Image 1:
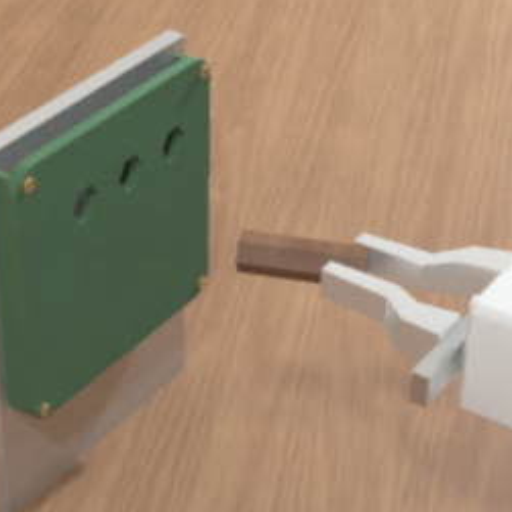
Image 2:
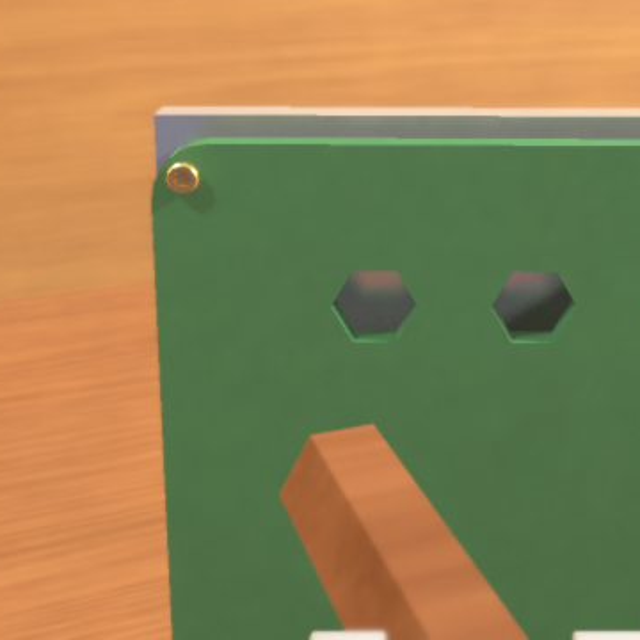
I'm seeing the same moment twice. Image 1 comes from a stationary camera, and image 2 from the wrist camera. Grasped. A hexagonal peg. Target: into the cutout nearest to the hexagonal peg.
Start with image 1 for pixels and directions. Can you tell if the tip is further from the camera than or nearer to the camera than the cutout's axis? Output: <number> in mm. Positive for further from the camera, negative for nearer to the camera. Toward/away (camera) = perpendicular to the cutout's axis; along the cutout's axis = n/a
-2.8
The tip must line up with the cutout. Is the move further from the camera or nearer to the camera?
further
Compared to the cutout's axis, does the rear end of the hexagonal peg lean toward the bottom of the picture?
no
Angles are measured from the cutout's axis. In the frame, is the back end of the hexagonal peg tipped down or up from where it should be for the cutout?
up
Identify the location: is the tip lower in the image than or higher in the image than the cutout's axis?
higher
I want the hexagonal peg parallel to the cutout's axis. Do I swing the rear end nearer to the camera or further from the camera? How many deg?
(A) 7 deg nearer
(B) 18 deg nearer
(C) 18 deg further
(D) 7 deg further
B
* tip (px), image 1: [239, 250]
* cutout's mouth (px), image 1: [86, 204]
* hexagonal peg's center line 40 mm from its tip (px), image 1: [359, 267]
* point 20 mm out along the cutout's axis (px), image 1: [133, 221]
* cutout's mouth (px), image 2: [374, 306]
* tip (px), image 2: [342, 481]
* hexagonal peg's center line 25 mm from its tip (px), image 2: [426, 620]
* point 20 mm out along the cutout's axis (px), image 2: [367, 355]
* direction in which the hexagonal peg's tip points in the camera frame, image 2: [-0.36, -0.20, 0.91]
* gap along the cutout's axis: 63.6 mm
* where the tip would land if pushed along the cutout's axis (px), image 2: [372, 282]
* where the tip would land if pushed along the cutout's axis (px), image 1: [85, 193]
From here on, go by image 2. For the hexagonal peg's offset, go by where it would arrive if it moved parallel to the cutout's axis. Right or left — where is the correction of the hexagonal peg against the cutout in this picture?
Right
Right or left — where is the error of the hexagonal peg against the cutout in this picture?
Left
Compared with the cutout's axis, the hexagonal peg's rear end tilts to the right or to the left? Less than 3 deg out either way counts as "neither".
right
